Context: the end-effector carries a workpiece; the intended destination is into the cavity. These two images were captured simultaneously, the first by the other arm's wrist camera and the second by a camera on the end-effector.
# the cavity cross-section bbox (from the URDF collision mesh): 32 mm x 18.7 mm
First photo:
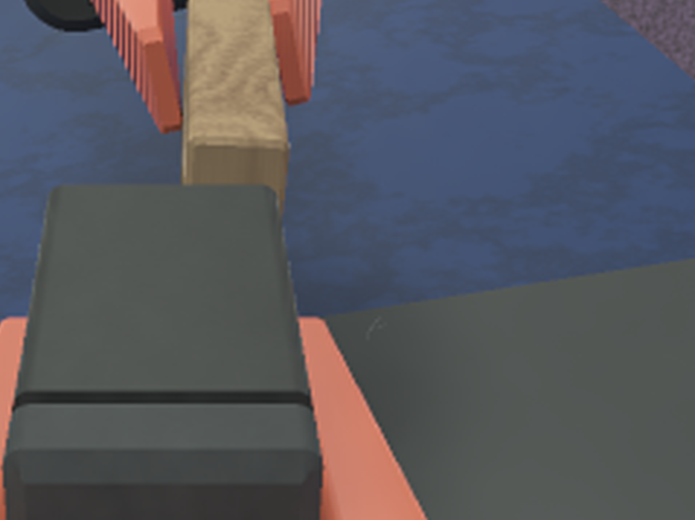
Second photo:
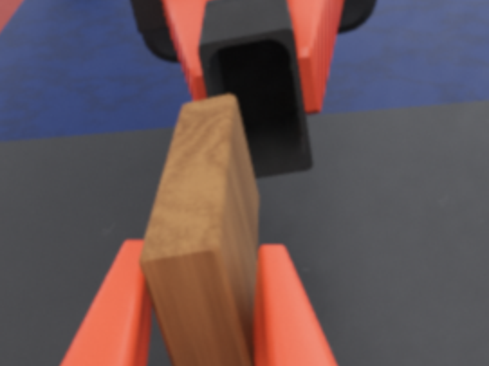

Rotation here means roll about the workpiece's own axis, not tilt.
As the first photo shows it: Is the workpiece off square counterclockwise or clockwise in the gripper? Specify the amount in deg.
Clockwise, 15 degrees

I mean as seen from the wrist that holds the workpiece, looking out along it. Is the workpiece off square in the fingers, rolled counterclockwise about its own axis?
Yes

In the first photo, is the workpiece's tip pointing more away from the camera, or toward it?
Toward
